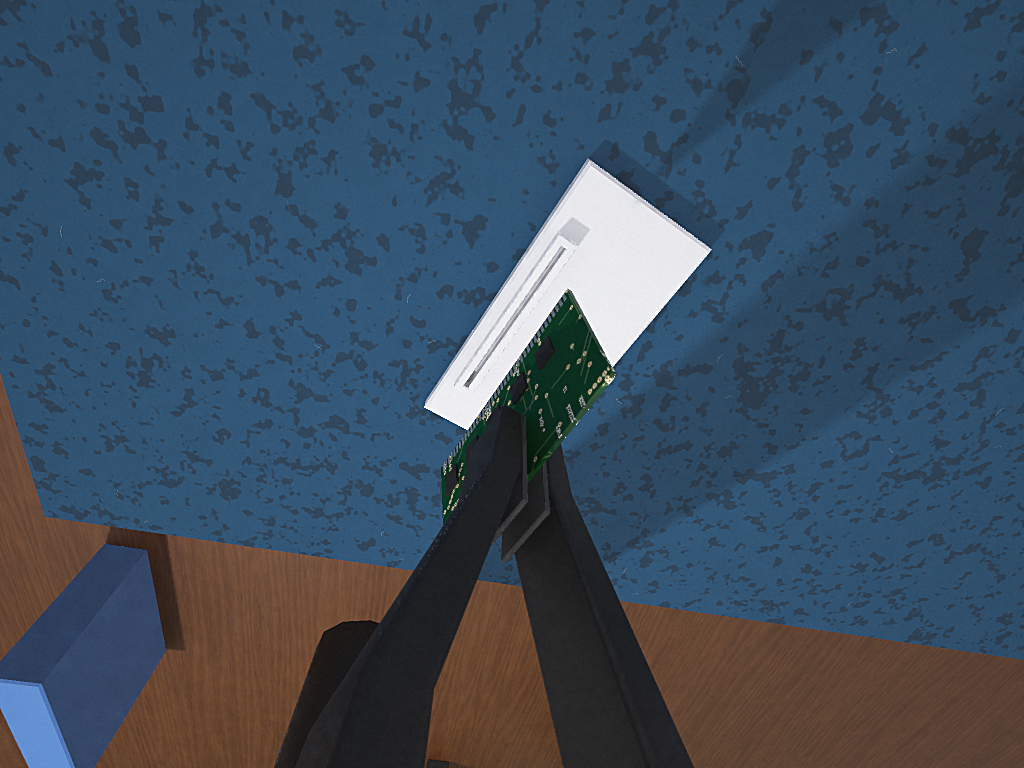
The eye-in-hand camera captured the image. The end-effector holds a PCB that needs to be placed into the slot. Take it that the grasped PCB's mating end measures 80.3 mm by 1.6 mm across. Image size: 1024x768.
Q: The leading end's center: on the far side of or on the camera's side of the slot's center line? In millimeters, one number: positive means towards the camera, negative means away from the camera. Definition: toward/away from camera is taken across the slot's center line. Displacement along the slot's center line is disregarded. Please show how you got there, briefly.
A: Leading end at (500, 387), slot at (511, 322)
Gap along the axis ≈ 70.2 mm
Pushed straight in, it lands at (504, 308)
Its miss has a component of 13.3 px towards the camera
Scale that way ≈ 2.07 px/mm
Offset = 13.3 / 2.07 = 6.4 mm
Answer: 6.4

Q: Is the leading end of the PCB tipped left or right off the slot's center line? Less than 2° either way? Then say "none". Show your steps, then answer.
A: Leading end at (500, 387)
10 mm back along its center line: (503, 405)
If it were straight, that would be at (499, 403)
The difference has a component of 4.6 px right
At about 3.15 px/mm, that's 4.6 / 3.15 = 1.5 mm
Its back end leans asin(1.5 / 10) = 9° that way, so its leading end points left
Answer: Left

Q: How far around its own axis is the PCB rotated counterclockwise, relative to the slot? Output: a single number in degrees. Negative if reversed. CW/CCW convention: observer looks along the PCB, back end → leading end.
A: 1

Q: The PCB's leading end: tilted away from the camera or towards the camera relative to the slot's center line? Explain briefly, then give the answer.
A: If it were straight, the PCB would be seen about 30° from end-on
It's seen about 35° from end-on
Its back end leans 35 - 30 = 5° away from the camera, so its leading end points towards the camera
Answer: Towards

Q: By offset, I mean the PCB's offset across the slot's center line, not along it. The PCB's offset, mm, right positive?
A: -3.3 mm

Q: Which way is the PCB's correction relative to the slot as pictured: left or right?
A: Right
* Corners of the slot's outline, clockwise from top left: (560, 248), (564, 251), (468, 386), (464, 384)
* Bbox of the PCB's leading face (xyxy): [443, 292, 568, 465]
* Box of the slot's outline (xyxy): [464, 248, 564, 386]
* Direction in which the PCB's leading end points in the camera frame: [-0.13, -0.56, 0.82]
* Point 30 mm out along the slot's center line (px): (510, 351)
